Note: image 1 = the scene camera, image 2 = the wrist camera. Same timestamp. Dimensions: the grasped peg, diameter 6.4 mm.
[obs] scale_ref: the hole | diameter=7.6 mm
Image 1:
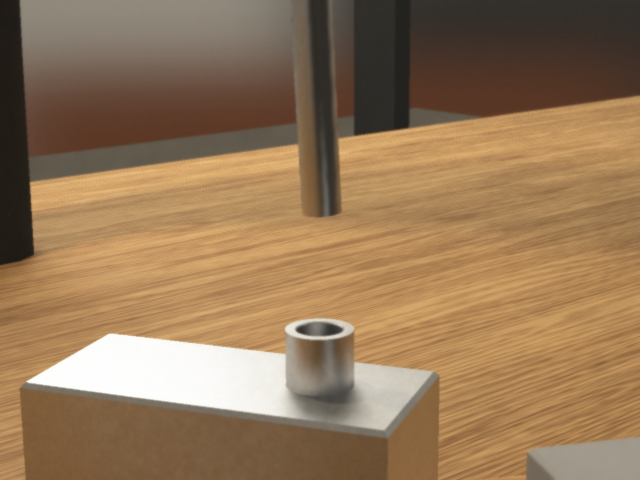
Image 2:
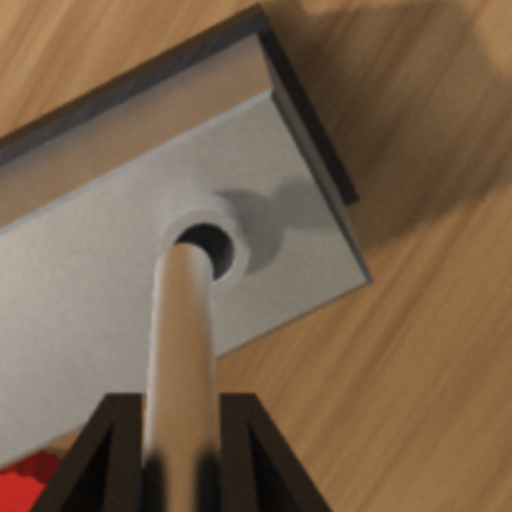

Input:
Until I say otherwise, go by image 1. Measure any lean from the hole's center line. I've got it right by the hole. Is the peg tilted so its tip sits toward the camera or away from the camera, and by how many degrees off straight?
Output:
Tip away from the camera, 2°
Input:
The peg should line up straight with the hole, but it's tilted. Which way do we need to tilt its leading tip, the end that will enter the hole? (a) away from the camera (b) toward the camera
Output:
b
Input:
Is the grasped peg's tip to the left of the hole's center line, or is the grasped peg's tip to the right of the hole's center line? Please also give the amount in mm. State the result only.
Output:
0.5 mm right
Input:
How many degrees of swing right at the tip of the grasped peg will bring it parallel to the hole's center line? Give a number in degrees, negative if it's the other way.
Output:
-3
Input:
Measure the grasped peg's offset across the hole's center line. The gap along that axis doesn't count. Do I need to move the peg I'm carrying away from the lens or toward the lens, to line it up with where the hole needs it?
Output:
I need to move it toward the lens.
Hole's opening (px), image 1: [319, 328]
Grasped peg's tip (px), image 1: [321, 212]
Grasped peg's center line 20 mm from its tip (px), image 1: [315, 87]
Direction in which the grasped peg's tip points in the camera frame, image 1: [0.05, 0.96, 0.27]
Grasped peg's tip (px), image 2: [183, 270]
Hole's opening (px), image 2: [204, 253]
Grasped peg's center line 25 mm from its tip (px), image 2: [182, 351]
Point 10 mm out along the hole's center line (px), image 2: [205, 275]
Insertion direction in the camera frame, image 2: [0.00, -0.24, 0.97]
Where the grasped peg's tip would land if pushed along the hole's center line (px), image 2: [183, 231]
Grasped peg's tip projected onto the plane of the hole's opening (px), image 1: [322, 321]
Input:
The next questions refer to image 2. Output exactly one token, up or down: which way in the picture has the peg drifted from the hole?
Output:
up
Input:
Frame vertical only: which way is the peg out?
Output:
Toward the top
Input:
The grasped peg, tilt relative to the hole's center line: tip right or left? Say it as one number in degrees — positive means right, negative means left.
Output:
0
